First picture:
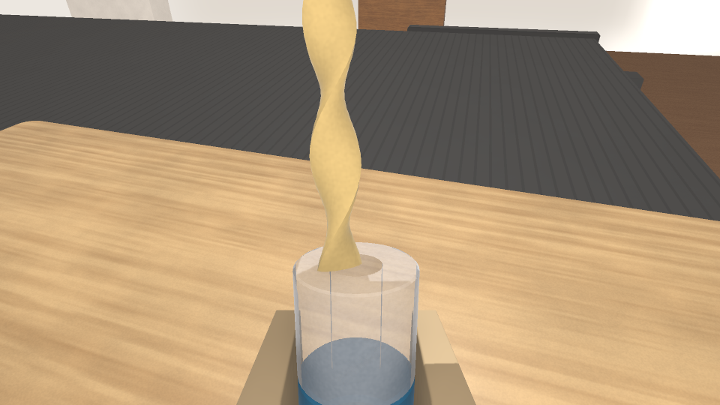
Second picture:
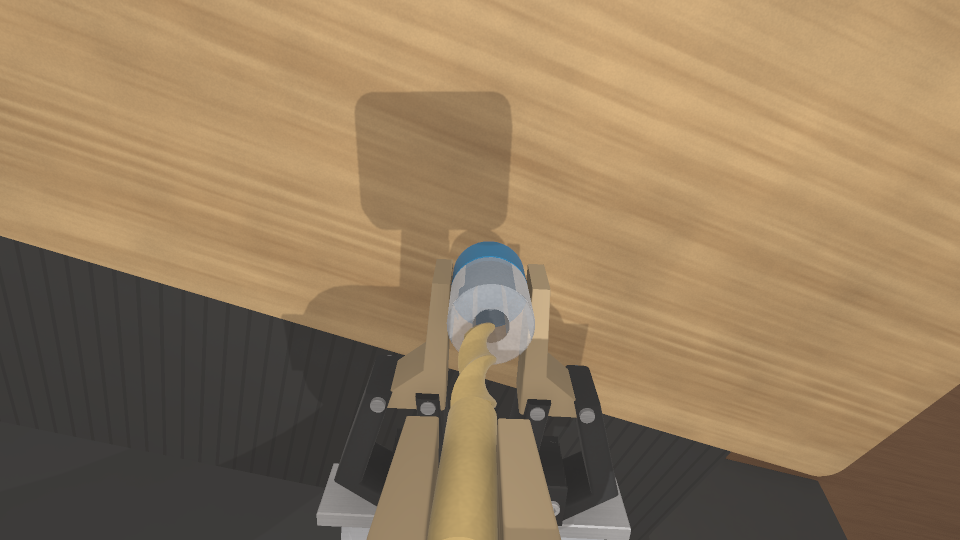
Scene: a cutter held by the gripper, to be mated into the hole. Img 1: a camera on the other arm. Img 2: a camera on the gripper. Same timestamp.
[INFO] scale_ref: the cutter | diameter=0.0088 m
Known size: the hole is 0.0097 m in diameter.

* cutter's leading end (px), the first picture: [340, 266]
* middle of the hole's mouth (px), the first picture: [356, 264]
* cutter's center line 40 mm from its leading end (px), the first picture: [329, 30]
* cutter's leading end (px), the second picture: [479, 332]
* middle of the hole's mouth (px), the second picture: [490, 326]
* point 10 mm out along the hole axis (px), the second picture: [491, 343]
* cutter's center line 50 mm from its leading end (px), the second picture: [471, 426]
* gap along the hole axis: 0.4 mm
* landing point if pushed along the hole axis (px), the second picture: [479, 331]
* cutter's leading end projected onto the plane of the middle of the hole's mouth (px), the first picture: [340, 268]

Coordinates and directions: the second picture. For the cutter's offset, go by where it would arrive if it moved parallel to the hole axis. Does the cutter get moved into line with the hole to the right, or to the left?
right

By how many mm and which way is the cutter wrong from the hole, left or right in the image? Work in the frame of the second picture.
3.0 mm left

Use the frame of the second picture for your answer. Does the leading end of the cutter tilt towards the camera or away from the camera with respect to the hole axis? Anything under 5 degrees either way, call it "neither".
away

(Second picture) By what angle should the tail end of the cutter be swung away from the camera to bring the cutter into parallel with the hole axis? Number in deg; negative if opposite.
+7

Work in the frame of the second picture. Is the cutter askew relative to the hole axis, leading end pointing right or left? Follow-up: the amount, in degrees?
right, 1 degree

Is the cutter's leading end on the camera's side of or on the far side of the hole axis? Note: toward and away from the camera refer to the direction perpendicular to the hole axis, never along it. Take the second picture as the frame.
far side

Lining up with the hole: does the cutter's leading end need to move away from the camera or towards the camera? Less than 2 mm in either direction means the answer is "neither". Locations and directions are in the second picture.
neither

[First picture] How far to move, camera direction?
1.6 mm away from the camera.

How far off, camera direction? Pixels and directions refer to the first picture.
1.6 mm too close to the camera.
